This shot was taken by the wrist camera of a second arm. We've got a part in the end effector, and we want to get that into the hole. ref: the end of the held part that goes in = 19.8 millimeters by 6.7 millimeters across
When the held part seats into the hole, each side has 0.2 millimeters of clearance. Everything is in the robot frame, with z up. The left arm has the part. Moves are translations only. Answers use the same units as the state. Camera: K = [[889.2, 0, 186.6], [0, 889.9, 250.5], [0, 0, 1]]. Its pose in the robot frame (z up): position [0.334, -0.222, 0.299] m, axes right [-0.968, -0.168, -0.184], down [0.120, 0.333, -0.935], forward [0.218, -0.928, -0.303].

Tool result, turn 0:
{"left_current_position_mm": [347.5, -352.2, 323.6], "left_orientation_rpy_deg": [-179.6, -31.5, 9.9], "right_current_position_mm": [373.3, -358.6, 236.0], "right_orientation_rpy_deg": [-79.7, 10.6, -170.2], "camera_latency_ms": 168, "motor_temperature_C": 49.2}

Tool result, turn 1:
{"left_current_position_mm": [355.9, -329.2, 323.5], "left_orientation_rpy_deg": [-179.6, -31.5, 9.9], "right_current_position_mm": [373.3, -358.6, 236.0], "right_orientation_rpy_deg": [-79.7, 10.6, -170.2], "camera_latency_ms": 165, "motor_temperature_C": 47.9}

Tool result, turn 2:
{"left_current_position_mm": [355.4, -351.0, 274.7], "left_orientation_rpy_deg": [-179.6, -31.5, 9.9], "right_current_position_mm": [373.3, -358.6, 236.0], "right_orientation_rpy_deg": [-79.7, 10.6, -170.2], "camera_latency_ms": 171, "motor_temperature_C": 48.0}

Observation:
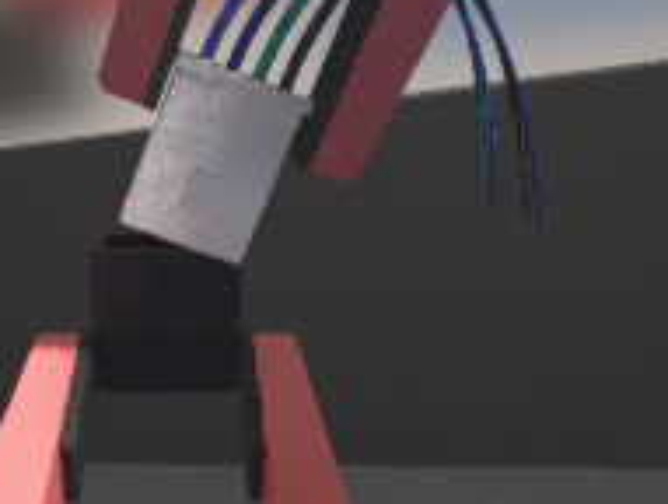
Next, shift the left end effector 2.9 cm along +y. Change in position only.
[0.0, 29.0, 0.0]

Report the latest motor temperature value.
48.0 C

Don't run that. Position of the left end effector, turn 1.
[355.9, -329.2, 323.5]
